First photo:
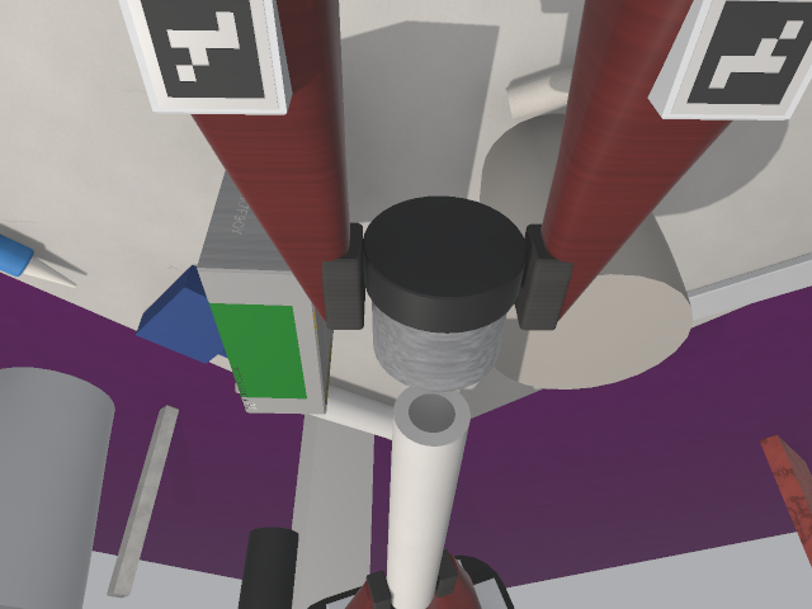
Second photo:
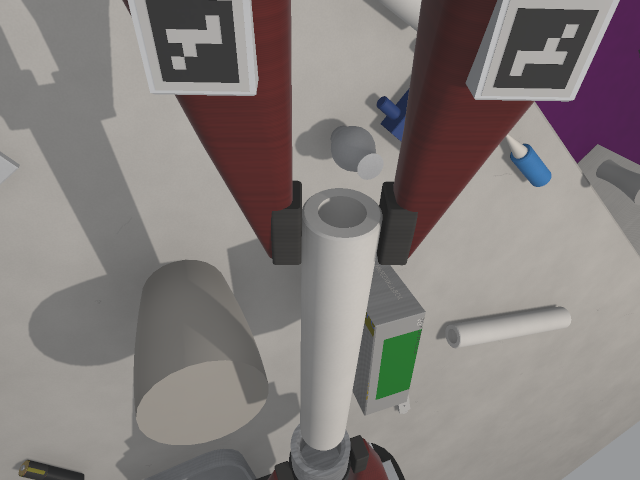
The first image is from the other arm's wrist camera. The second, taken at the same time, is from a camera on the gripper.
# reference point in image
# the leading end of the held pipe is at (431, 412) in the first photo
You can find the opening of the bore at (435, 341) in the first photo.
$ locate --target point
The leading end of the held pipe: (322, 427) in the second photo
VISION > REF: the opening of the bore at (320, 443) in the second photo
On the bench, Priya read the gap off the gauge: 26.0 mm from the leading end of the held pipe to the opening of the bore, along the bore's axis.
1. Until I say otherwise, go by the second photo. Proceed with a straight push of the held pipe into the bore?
Not yet. Shift the held pipe 1 mm to the left and 3 mm further from the camera. Then push it straight in.
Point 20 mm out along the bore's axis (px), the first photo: (431, 391)
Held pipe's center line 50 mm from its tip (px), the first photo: (421, 500)
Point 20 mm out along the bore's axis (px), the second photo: (321, 427)
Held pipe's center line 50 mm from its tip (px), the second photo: (327, 371)
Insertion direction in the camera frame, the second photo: [-0.01, 0.71, 0.70]
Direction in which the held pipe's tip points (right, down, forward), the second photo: [-0.03, 0.71, 0.70]
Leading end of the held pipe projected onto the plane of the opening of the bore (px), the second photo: (321, 449)
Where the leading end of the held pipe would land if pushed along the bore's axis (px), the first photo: (437, 349)
